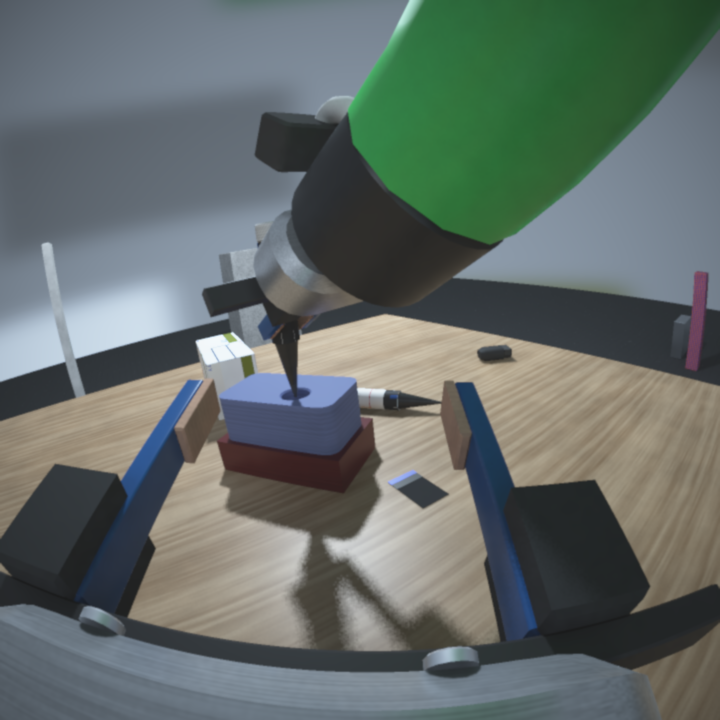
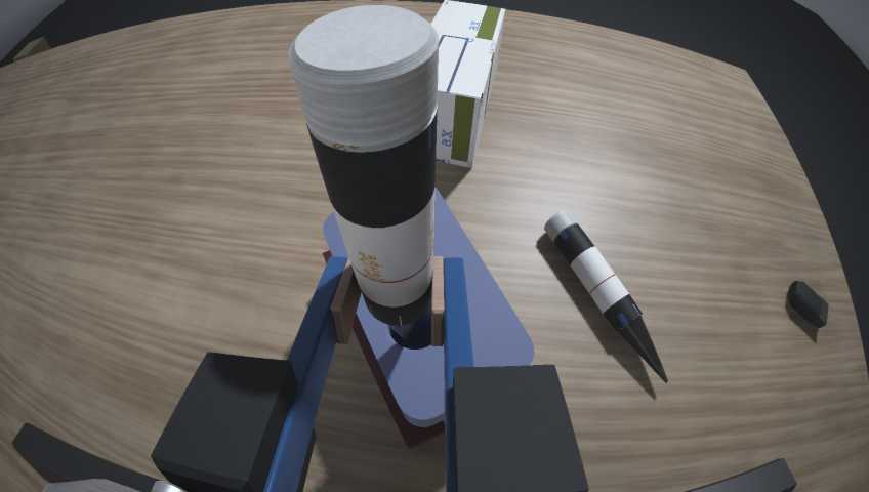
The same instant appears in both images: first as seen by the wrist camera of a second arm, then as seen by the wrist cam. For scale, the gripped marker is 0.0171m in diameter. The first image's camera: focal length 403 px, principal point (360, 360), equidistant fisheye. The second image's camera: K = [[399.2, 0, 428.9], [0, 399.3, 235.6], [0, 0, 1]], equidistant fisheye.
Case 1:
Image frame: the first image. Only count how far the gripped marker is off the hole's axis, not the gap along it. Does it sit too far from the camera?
No.

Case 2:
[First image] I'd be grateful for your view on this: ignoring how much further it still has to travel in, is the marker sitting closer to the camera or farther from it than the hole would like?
closer

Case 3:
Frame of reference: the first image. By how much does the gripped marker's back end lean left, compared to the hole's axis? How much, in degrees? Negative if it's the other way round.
0
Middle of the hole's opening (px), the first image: (295, 393)
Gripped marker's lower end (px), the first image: (295, 397)
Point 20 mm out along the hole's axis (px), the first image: (290, 364)
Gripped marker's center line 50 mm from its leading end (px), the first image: (282, 318)
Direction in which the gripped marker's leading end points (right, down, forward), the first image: [0.11, 0.95, 0.31]
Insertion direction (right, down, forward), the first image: [0.10, 0.95, 0.31]
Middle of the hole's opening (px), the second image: (415, 322)
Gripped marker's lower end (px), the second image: (405, 337)
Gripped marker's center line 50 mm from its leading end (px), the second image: (394, 269)
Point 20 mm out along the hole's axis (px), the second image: (413, 300)
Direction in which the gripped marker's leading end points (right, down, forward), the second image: [-0.01, 0.53, 0.85]
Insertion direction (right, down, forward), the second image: [-0.01, 0.53, 0.85]
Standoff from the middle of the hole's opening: 0 mm
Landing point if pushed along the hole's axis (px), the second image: (405, 337)
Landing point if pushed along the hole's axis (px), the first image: (295, 397)

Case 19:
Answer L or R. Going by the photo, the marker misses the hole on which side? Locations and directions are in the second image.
L

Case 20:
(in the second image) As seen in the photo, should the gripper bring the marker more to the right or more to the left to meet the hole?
It should bring it more to the right.

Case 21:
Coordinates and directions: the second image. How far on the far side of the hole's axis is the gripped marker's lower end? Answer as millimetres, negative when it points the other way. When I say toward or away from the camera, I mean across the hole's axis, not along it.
-5
